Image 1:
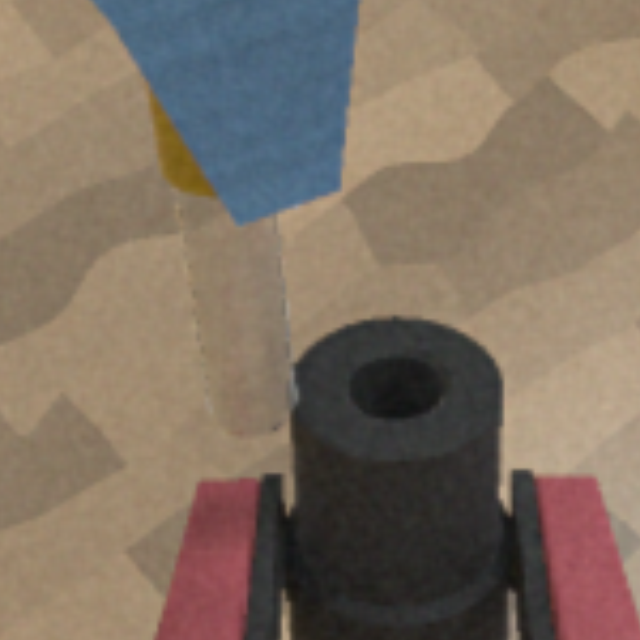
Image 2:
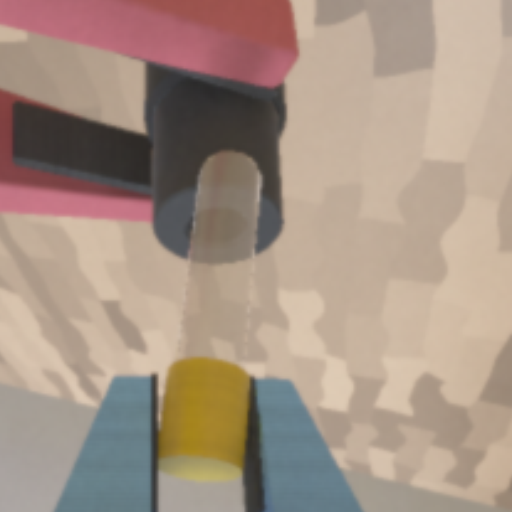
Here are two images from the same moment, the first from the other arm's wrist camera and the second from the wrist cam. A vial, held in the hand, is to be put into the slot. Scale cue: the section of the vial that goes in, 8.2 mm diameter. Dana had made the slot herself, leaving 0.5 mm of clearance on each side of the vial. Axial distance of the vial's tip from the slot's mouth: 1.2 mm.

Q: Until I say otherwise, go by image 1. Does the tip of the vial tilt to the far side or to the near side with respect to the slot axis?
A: Far side
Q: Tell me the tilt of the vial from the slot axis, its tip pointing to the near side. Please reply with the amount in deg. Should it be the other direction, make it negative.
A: -8
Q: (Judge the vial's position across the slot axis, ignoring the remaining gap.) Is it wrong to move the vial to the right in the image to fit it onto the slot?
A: No
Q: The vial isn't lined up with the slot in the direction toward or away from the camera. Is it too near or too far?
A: Too near
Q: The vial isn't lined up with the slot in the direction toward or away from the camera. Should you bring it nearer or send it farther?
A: Farther
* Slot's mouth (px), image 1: (395, 381)
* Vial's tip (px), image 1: (252, 406)
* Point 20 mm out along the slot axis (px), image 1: (393, 209)
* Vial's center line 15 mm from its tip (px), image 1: (238, 291)
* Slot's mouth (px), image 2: (218, 229)
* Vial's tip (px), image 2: (230, 173)
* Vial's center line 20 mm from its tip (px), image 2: (216, 301)
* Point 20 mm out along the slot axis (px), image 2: (220, 345)
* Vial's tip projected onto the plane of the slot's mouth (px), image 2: (230, 165)
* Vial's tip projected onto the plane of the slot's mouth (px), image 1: (253, 415)
